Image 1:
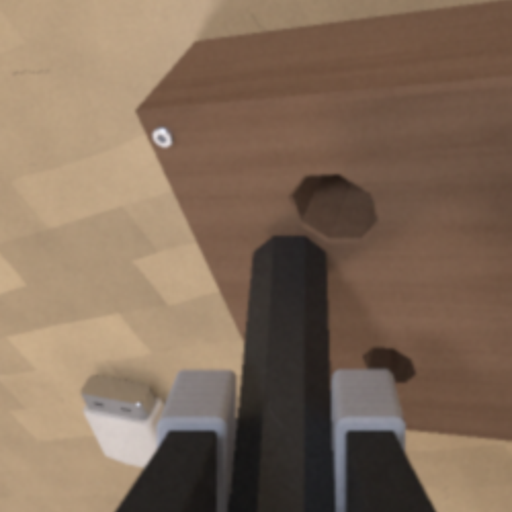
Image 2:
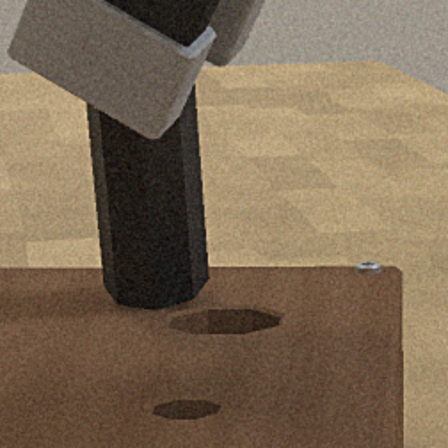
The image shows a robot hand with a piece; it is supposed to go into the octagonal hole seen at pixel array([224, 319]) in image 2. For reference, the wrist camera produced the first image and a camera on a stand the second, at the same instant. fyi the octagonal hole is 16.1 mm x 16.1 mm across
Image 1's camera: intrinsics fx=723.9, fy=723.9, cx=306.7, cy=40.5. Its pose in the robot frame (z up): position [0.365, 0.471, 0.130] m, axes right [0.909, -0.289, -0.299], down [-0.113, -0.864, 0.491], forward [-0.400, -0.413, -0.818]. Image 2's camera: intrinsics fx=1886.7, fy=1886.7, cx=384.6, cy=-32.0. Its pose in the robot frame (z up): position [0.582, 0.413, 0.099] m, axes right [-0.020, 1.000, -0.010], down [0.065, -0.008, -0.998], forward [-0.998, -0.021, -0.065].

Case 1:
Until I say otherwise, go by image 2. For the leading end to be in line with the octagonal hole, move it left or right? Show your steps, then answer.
Leading end at (156, 282), octagonal hole at (224, 319)
Gap along the axis ≈ 2.6 mm
Pushed straight in, it lands at (157, 299)
Its miss has a component of 67.0 px left
Scale that way ≈ 6.72 px/mm
Offset = 67.0 / 6.72 = 10.0 mm
So: Right

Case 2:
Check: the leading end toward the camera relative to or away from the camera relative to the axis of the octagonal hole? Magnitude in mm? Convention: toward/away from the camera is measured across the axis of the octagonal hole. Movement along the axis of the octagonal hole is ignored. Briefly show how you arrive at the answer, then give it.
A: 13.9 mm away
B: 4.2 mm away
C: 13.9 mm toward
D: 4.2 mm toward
Image 2: leading end at (156, 282), octagonal hole at (224, 319)
Image 1: leading end at (289, 263), octagonal hole at (333, 209)
Let g be the gap along the axis, d the offset away from image 2's camera, and s the offset to the right in image 2
s ≈ -10.0 mm
In image 2 it looks 5.8 mm out along the axis: 0.97 g + 0.24 d = 5.8
In image 1 it looks -4.3 mm across the axis (right is positive): -0.77 d - 0.64 s = -4.3
Solving: g = 2.5 mm, d = 13.9 mm
So: A

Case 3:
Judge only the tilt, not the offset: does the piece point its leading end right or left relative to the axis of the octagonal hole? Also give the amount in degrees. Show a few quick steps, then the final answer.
Leading end at (156, 282)
20 mm back along its center line: (146, 166)
If it were straight, that would be at (154, 152)
The difference has a component of 7.2 px left
At about 6.69 px/mm, that's 7.2 / 6.69 = 1.1 mm
Its rear end leans asin(1.1 / 20) = 3° that way, so its leading end points right
So: Right, 3°

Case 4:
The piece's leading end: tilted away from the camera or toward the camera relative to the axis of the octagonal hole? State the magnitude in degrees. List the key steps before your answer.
If it were straight, the piece would be seen about 77° from end-on
It's seen about 59° from end-on
Its rear end leans 77 - 59 = 18° toward the camera, so its leading end points away from the camera
So: Away, 18°

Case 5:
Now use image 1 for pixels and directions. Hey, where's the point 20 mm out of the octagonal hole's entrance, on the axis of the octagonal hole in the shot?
(302, 289)

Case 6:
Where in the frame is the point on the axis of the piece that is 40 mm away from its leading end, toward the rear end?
(284, 449)

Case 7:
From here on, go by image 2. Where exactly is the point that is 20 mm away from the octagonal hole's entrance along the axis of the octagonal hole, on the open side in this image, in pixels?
(222, 183)

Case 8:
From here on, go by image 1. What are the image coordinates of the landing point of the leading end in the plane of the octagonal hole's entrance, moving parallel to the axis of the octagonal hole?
(293, 254)
